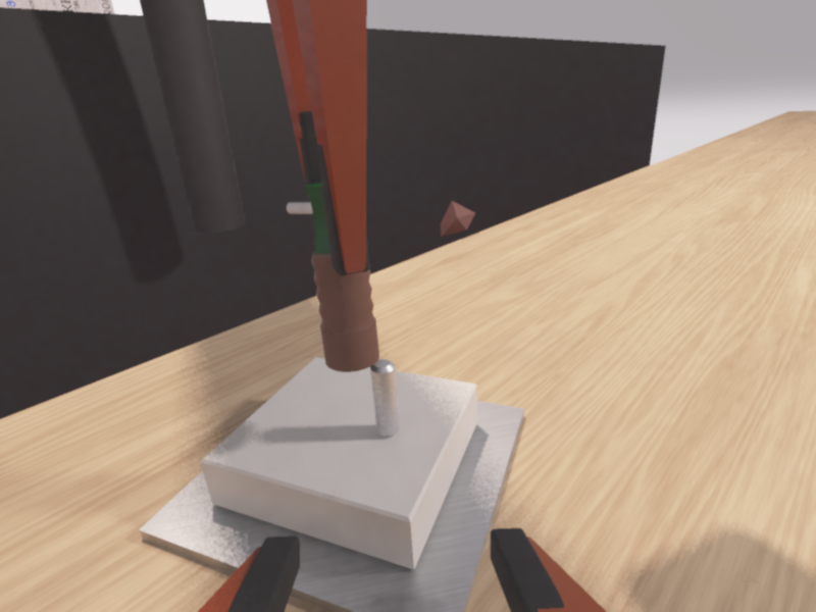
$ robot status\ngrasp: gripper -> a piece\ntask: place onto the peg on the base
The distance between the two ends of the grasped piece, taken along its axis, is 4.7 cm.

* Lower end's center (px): [352, 359]
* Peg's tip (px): [382, 363]
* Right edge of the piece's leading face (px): [379, 356]
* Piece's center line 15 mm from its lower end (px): [346, 308]
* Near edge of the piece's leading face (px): [353, 372]
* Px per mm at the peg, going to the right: 3.6
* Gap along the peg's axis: 0.2 cm
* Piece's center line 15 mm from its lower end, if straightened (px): [346, 309]
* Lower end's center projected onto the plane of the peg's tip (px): [353, 364]
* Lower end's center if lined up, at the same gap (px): [381, 357]
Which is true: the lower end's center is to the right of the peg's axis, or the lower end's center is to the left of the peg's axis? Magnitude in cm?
0.8 cm left
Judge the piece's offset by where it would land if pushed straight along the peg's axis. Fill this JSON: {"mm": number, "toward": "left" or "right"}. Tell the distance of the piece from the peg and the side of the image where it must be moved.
{"mm": 8, "toward": "right"}
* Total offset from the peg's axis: 0.8 cm
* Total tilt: 3°
